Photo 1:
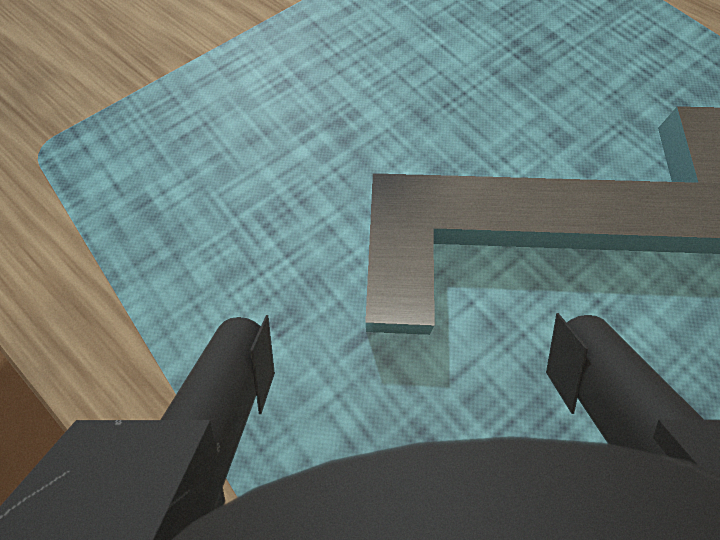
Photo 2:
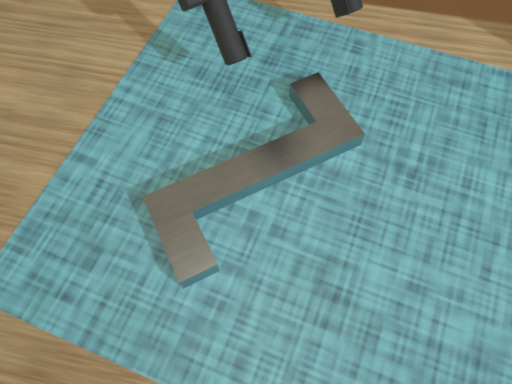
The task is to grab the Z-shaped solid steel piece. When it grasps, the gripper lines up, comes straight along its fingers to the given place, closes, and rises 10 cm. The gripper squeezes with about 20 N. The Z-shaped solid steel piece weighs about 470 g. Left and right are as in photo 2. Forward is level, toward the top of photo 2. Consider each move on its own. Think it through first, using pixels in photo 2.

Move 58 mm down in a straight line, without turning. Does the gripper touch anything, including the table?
Path of the gripper's tip: (296, 36) to (290, 95)
Height above the table: 39 mm to -19 mm
After 34 mm, a finger hits the table at (329, 54).
Answer: Yes

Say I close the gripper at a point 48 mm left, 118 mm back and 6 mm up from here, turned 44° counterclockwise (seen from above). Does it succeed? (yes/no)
Open fingertips: (187, 262) and (232, 139)
Their height above the table: 45 mm
Way in: clear.
Between the pads: nothing. They close 38 mm to the side of it.
Answer: no

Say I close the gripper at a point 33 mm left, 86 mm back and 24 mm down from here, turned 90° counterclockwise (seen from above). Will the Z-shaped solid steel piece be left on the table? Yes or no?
Open fingertips: (216, 128) and (275, 218)
Their height above the table: 15 mm
Way in: clear.
The fingers overlap it by 5 mm from their tips.
Width at the pads: 22 mm
Once gripped, the pads press on it head-on.
Weight: about 470 g
Center of mass: (257, 169)
The pads can hold that.
Answer: No

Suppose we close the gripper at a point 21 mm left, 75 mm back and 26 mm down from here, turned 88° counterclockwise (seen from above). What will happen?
Open fingertips: (237, 115) and (292, 204)
Their height above the table: 13 mm
Way in: clear.
The fingers overlap it by 8 mm from their tips.
Width at the pads: 22 mm
Once gripped, the pads press on it head-on.
Weight: about 470 g
Center of mass: (257, 169)
The pads can hold that.
Answer: It's held firmly, and lifts cleanly.

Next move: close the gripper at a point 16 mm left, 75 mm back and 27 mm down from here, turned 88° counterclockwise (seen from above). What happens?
Open fingertips: (245, 116) and (301, 205)
Their height above the table: 12 mm
Way in: clear.
The fingers overlap it by 10 mm from their tips.
Width at the pads: 22 mm
Once gripped, the pads press on it head-on.
Weight: about 470 g
Center of mass: (257, 169)
The pads can hold that.
Answer: It's held firmly, and lifts cleanly.

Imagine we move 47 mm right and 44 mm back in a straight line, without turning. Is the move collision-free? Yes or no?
Path of the gripper's tip: (296, 36) to (379, 89)
Height above the table: 39 mm to 39 mm
Nothing is in the way.
Answer: Yes

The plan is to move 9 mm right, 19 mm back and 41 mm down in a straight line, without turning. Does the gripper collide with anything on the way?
Path of the gripper's tip: (296, 36) to (306, 101)
Height above the table: 39 mm to -2 mm
After 37 mm, a finger hits the table at (341, 69).
Answer: Yes.
